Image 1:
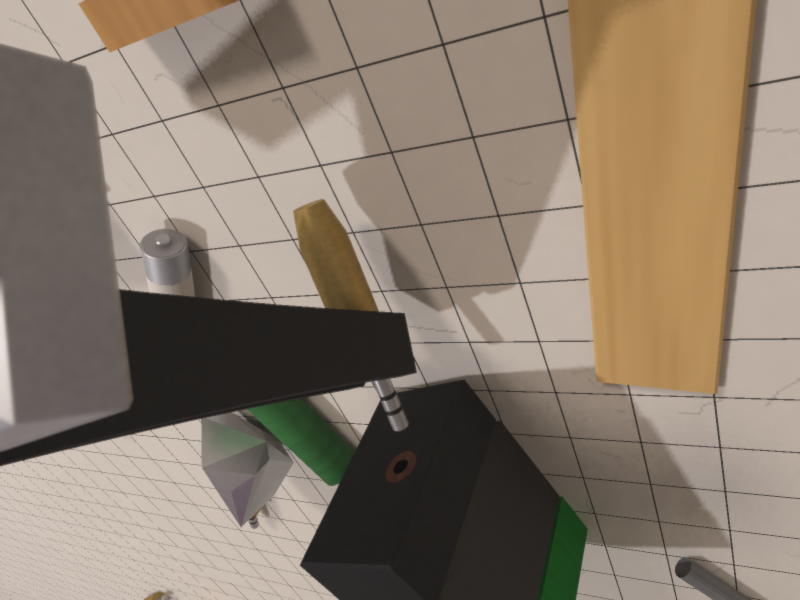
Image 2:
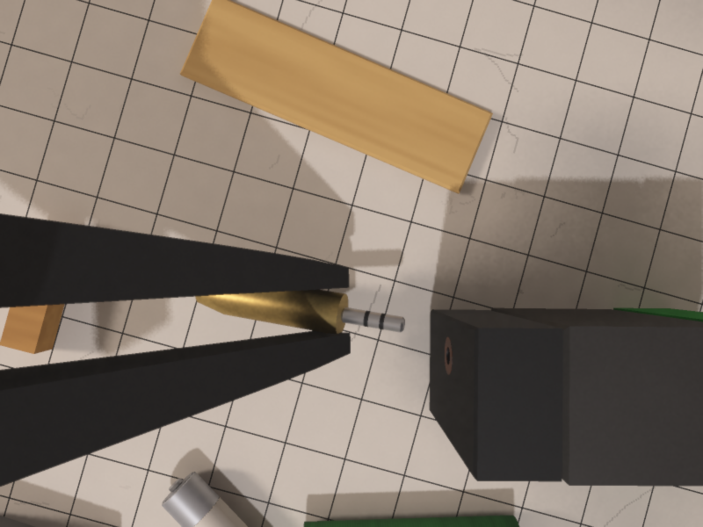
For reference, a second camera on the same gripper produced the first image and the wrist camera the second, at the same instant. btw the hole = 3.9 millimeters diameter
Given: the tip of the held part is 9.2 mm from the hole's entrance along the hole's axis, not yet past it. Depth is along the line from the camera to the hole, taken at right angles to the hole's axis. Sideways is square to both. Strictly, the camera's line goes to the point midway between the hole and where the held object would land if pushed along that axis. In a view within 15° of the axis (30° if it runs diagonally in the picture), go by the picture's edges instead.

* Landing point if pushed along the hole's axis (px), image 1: (426, 455)
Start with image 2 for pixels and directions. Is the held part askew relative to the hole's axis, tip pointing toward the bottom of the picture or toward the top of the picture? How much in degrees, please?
Down, 9°
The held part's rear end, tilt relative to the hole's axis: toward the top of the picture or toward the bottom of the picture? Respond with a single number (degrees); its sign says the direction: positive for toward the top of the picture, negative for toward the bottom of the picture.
9
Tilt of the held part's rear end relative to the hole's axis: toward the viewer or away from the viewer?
Away
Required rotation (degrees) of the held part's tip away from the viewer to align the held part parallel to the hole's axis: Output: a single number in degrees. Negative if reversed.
14
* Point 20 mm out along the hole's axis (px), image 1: (344, 406)
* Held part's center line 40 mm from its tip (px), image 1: (327, 250)
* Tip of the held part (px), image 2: (404, 325)
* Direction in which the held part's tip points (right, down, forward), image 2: [0.96, 0.14, -0.25]
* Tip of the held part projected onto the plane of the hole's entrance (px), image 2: (446, 325)
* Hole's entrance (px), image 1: (400, 466)
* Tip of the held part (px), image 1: (401, 427)
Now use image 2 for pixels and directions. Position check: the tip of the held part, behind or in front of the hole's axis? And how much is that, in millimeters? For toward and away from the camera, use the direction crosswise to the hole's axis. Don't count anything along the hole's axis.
Behind, 1.5 mm
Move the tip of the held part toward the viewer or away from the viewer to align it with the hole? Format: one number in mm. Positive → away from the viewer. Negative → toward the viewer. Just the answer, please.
-1.5
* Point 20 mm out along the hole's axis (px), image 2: (354, 354)
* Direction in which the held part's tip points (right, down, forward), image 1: [0.35, 0.89, 0.29]
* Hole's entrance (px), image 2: (448, 355)
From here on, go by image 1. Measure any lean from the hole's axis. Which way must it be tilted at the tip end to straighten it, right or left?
right
